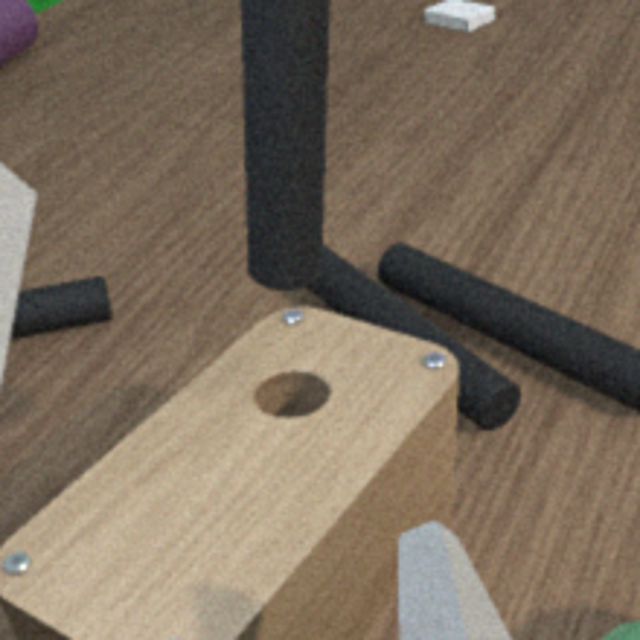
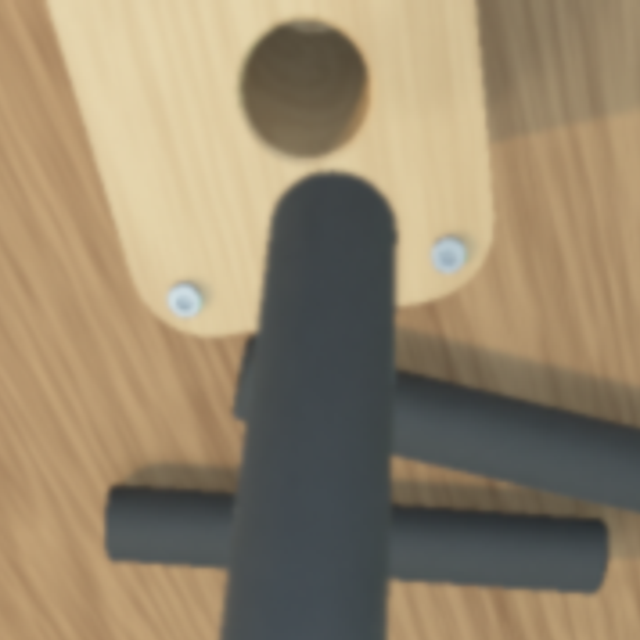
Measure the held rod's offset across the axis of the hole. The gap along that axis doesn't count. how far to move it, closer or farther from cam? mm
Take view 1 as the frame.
closer, 4.9 mm

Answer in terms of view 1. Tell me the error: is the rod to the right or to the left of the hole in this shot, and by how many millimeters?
To the right, 0.8 millimeters

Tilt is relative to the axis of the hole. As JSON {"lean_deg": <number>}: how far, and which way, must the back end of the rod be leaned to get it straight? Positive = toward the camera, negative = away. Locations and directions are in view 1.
{"lean_deg": 2}

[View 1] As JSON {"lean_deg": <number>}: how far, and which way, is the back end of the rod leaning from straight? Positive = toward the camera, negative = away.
{"lean_deg": -2}

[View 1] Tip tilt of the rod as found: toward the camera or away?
As found, the tip is tilted 2° toward the camera.

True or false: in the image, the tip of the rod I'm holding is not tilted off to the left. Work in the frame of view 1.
False

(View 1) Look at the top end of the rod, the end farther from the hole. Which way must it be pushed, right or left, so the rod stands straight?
Left

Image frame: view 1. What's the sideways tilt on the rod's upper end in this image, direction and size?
Right, 5°
